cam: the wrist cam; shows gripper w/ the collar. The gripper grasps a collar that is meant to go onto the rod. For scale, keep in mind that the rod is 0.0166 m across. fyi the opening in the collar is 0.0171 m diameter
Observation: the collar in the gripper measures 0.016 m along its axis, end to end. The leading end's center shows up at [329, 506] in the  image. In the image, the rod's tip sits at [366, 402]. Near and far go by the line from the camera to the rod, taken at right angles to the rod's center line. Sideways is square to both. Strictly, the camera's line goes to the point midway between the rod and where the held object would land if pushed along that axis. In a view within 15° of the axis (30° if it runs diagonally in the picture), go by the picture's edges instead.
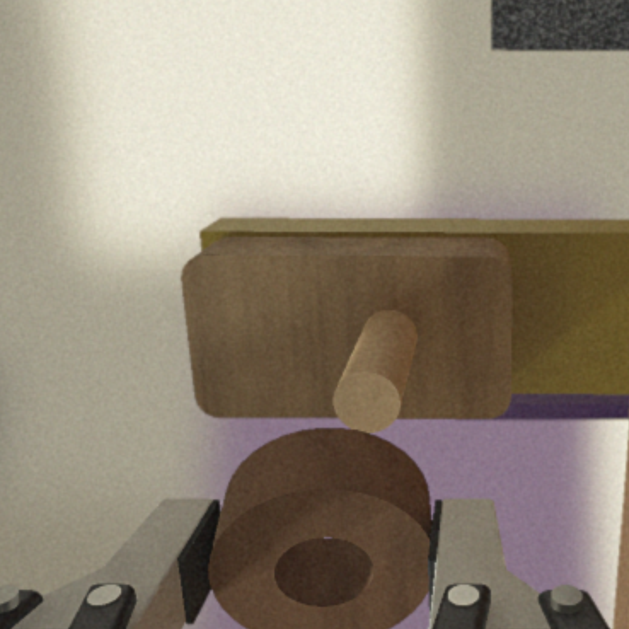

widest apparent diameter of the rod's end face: 67 px
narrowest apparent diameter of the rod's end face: 60 px
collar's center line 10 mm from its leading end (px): [326, 545]
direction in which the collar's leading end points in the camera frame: [-0.13, -0.48, 0.87]
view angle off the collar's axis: 44.0°
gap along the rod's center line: 0.0440 m
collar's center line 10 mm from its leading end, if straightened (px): [318, 536]
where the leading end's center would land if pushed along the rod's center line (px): [364, 406]

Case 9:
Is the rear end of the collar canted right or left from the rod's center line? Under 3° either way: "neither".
right

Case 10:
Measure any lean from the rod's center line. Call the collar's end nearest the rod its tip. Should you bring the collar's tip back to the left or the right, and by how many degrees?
The right, 10.8°

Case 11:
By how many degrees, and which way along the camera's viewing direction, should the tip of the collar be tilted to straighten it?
8.7° away from the camera

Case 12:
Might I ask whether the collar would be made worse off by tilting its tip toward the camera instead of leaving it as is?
Yes
